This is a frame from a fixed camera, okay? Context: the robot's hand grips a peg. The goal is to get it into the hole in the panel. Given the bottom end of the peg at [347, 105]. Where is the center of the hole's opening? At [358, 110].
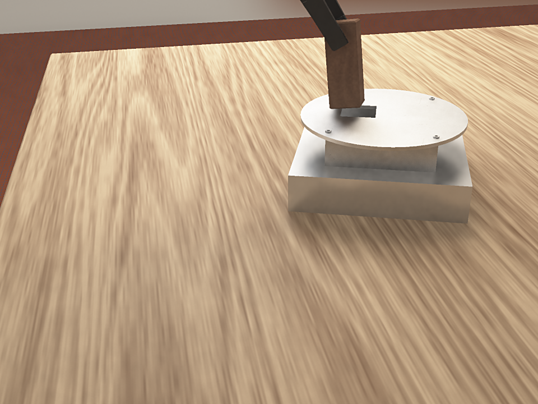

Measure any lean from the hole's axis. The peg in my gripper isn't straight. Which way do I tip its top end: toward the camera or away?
Toward the camera.
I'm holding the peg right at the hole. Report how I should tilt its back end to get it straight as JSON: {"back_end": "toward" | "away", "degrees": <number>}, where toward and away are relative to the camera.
{"back_end": "toward", "degrees": 9}
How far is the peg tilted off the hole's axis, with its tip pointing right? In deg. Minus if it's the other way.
6
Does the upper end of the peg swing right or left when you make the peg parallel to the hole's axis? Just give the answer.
Right
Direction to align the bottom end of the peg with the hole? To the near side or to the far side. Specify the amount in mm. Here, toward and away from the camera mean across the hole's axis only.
Hard to tell from this view: probably between 9.0 mm to the near side and 2.0 mm to the far side. A closer look or another angle would help.
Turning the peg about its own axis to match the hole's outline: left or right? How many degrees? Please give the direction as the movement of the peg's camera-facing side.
Right, 5°
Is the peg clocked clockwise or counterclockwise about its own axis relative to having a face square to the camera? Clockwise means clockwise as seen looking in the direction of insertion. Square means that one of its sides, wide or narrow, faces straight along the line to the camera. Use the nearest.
Clockwise
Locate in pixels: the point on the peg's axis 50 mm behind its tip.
[343, 48]
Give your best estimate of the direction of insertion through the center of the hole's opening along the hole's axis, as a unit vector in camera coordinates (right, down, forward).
[0.01, 0.89, 0.46]
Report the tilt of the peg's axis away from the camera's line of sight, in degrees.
79°
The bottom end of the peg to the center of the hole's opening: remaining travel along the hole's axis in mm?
4.5 mm
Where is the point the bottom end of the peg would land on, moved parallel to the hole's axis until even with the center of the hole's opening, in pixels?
[347, 110]
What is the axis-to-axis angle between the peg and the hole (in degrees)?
11°
